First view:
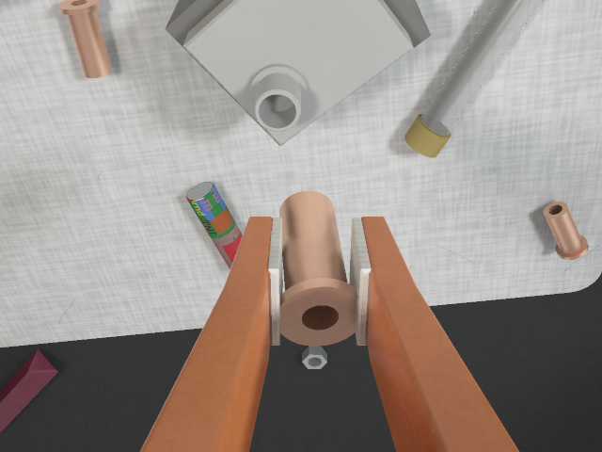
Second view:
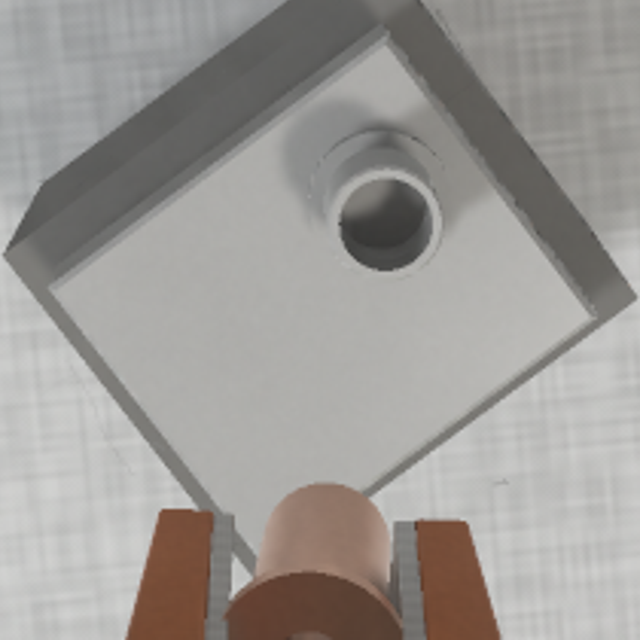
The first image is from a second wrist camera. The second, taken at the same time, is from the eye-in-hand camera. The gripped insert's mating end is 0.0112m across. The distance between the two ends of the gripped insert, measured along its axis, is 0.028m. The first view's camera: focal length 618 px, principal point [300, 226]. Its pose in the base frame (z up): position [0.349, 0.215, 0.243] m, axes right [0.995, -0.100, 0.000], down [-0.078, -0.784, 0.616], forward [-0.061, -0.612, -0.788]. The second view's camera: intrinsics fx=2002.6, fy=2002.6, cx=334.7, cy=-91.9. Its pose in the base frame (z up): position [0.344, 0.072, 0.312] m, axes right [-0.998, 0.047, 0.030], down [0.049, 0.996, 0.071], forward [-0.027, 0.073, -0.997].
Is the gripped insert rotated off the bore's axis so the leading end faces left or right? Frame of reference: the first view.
Left

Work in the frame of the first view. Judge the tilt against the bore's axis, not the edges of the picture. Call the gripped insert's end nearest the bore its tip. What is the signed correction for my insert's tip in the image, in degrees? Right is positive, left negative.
4°

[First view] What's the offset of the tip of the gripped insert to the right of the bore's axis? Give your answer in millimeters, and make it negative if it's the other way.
7.8

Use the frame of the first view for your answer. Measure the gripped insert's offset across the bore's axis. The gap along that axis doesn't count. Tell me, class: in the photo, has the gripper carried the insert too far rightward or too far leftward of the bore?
It has carried it too far rightward.

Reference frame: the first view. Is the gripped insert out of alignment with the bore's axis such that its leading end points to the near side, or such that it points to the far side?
Near side

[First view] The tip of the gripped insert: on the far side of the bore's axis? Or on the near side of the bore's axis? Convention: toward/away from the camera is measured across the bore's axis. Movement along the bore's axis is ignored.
Near side

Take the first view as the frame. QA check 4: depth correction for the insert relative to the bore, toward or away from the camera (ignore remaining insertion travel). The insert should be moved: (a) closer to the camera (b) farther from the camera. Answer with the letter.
b

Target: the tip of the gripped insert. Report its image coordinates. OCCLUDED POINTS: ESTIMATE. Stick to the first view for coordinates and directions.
[306, 212]

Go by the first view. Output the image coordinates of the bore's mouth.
[277, 111]

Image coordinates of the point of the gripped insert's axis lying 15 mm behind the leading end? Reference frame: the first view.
[313, 264]

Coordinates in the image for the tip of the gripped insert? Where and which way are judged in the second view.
[326, 546]

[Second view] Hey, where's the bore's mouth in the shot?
[386, 224]

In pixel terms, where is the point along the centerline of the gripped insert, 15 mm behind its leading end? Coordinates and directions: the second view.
[317, 609]

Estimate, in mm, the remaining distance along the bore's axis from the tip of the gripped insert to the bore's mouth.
68.3 mm

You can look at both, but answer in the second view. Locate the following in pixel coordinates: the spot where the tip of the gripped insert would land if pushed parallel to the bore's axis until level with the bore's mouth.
[311, 327]

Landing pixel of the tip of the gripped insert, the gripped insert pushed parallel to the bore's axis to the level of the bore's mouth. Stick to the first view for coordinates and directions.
[305, 71]

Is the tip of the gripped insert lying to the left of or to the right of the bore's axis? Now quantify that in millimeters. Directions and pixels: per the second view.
9.0 mm left

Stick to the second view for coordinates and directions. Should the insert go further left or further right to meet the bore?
right
